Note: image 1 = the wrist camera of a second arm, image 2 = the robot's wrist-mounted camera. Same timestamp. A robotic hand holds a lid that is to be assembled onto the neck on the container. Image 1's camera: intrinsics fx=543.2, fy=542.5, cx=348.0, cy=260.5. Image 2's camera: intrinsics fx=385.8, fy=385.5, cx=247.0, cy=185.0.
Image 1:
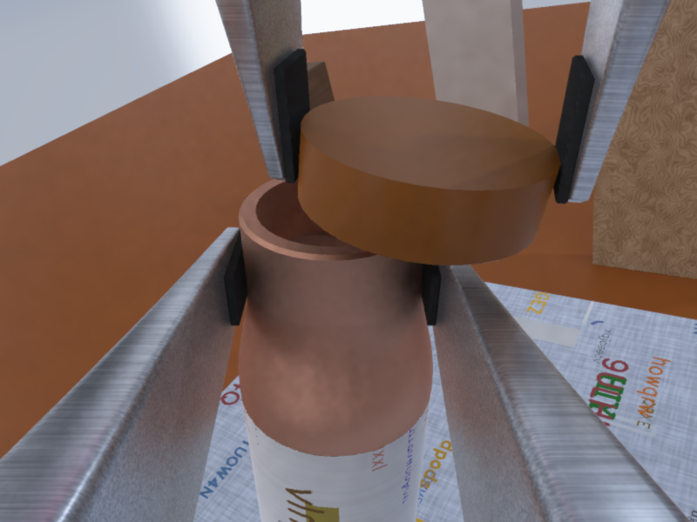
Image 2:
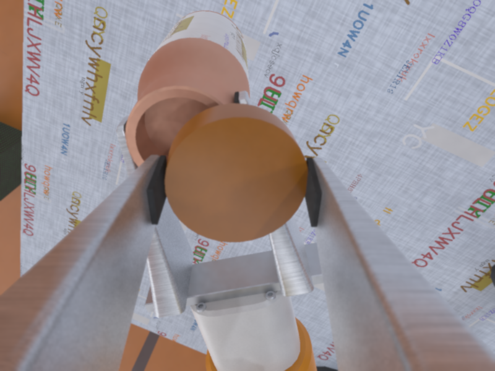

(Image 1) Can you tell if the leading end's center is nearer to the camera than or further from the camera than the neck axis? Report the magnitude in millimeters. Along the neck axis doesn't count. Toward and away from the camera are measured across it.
9.6 mm nearer

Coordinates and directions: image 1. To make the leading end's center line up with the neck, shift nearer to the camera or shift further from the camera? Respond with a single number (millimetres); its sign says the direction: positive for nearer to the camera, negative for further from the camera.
-9.6

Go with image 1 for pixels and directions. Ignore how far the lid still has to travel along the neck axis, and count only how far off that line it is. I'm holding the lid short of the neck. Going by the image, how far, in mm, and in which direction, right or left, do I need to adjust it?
17.4 mm, left

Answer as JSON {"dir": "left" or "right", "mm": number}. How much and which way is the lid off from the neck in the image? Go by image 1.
{"dir": "right", "mm": 17.4}

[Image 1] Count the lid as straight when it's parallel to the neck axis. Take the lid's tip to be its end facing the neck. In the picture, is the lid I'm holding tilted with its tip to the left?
Yes

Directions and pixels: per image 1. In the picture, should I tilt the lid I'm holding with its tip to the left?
No

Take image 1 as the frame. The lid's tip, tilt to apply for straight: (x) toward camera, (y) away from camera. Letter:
y

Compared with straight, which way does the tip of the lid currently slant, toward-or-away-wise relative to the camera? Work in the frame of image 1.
Toward the camera
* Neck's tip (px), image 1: [333, 205]
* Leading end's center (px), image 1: [417, 200]
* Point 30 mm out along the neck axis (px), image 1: [330, 65]
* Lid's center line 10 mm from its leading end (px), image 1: [426, 152]
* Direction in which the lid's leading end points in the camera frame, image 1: [-0.09, 0.84, 0.54]
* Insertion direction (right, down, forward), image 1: [0.00, 0.83, 0.56]
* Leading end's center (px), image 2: [234, 166]
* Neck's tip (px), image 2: [182, 142]
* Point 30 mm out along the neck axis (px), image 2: [170, 186]
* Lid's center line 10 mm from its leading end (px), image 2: [236, 180]
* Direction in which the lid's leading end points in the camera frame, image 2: [-0.11, -0.49, 0.86]
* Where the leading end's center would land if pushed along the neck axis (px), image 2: [234, 158]
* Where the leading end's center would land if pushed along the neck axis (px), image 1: [415, 229]

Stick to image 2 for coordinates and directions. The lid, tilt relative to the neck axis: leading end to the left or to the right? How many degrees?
4° left

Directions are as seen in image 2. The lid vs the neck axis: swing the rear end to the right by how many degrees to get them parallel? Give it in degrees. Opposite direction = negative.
-4
